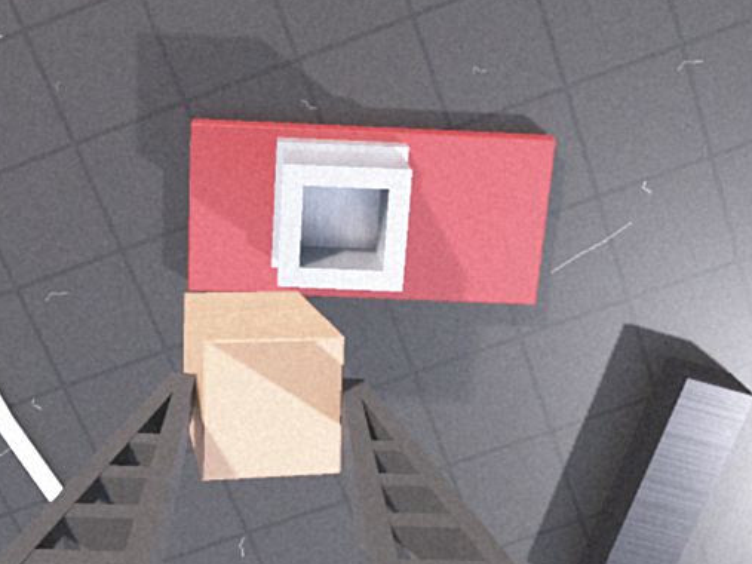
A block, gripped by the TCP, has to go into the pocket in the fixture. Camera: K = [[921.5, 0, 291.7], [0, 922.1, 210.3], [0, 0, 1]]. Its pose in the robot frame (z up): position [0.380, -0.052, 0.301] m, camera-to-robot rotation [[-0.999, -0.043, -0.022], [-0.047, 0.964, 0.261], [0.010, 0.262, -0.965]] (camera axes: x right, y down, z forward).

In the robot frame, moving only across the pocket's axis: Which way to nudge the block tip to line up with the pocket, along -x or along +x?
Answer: -x
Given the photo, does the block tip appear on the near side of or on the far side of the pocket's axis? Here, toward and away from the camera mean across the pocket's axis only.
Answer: Far side
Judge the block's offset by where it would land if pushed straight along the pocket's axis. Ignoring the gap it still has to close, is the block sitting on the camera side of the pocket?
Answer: No
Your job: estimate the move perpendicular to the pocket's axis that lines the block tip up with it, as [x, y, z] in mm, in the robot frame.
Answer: [-27.0, -5.2, 0.0]
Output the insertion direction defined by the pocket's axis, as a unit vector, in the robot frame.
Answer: [0.00, 0.00, -1.00]
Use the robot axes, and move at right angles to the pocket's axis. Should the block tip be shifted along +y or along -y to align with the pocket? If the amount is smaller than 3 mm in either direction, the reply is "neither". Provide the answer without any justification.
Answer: -y
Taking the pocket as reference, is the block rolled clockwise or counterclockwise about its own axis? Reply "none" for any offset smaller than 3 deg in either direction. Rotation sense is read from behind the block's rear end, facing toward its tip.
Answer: none
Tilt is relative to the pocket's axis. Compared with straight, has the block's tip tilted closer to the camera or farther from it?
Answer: Farther from the camera.
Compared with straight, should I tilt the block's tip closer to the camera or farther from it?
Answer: Closer to the camera.
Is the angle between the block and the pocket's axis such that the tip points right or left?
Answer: Left
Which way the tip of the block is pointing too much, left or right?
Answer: It points too much to the left.
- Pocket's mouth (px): [343, 228]
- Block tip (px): [240, 347]
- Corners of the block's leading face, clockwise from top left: [184, 292], [297, 291], [294, 400], [183, 404]
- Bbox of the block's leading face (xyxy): [183, 291, 297, 404]
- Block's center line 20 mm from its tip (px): [254, 373]
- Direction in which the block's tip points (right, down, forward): [-0.19, -0.11, 0.98]
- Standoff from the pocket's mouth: 77 mm
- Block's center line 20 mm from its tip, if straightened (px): [235, 389]
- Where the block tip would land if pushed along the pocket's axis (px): [251, 241]
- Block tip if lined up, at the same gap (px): [366, 330]
